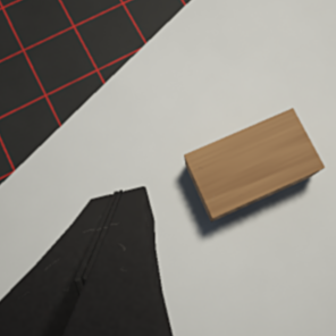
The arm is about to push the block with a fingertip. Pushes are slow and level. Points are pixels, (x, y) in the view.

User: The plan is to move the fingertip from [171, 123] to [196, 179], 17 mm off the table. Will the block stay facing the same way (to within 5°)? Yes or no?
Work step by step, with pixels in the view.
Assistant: In the view, it goes mostly down.
The center of mass is at [251, 166].
The push's line passes left of the center of mass.
Pushing down, left of the center of mass, turns it counterclockwise.
Answer: No
